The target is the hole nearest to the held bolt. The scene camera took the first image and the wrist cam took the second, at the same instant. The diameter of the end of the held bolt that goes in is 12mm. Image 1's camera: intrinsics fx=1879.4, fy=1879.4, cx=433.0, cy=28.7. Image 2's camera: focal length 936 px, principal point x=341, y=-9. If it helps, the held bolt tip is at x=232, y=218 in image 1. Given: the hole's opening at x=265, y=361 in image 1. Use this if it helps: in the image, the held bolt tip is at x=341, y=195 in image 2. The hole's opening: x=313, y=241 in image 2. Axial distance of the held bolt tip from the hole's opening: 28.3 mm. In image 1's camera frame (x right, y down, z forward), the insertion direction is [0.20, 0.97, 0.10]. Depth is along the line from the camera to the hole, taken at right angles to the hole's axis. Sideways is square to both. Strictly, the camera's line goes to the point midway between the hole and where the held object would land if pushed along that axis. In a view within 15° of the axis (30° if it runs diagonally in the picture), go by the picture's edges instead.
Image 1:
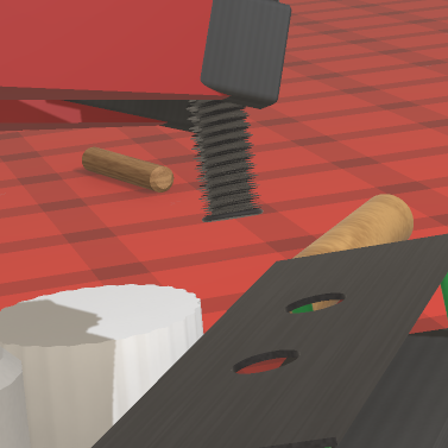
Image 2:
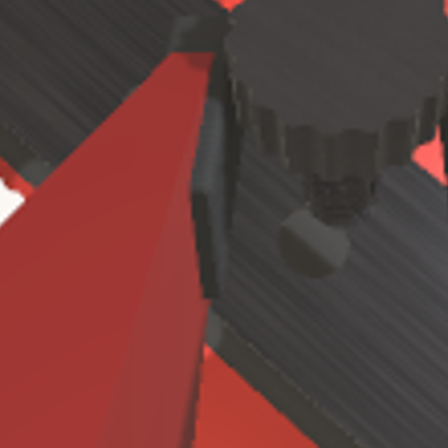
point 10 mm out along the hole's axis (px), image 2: x=322, y=226
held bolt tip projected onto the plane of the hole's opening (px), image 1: x=264, y=362
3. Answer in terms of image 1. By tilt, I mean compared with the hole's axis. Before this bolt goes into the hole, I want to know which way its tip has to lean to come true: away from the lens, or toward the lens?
Away from the lens
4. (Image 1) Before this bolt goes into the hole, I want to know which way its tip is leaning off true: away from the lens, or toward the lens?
Toward the lens
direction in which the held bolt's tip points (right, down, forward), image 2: [0.00, 0.63, 0.78]
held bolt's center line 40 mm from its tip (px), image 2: x=341, y=51
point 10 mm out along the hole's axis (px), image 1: x=254, y=310
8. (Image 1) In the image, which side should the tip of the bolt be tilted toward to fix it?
Right
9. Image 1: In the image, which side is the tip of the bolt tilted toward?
Left
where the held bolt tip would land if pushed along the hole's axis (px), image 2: x=315, y=244
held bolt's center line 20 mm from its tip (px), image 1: x=218, y=112
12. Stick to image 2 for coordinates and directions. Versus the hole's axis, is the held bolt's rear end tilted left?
yes
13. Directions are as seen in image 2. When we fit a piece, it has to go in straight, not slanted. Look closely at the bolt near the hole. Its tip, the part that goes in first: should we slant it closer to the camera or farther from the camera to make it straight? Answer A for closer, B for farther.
B
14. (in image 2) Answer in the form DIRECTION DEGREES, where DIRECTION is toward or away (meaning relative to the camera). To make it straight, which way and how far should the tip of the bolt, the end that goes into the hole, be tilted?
away 3
